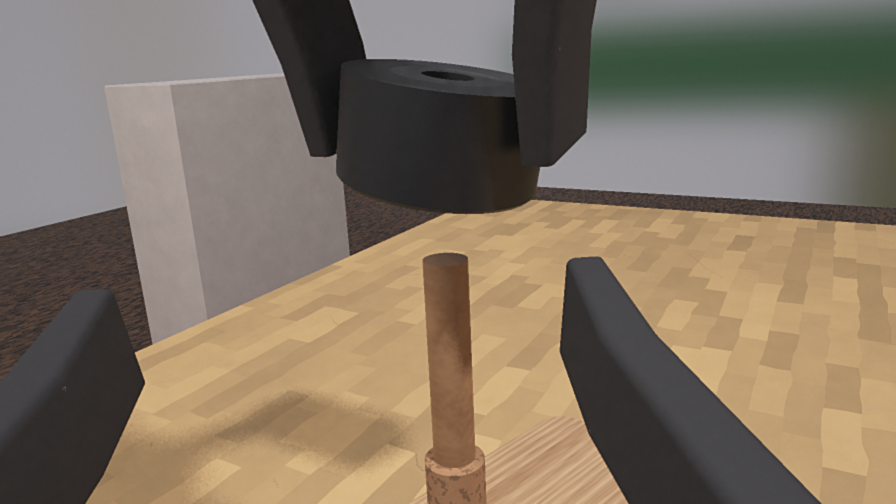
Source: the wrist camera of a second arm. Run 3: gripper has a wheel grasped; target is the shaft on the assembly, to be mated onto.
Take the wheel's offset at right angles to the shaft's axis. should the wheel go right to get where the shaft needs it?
yes
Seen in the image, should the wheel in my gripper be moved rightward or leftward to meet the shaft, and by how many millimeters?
Rightward, 1 mm
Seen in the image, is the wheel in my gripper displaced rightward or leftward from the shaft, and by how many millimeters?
Leftward, 1 mm
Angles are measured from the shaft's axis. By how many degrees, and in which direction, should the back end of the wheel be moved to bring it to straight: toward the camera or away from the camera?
6°, away from the camera
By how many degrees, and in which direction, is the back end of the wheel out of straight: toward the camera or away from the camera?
6°, toward the camera
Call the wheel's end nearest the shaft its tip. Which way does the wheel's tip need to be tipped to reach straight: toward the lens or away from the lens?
Toward the lens, by 6°.
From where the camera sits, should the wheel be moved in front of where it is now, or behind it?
in front
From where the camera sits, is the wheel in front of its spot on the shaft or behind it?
behind
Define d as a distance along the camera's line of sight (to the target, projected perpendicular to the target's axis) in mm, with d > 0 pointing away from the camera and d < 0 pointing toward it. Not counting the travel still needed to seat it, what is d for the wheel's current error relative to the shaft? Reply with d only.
2
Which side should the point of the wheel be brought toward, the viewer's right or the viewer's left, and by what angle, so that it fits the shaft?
The viewer's right, 9°
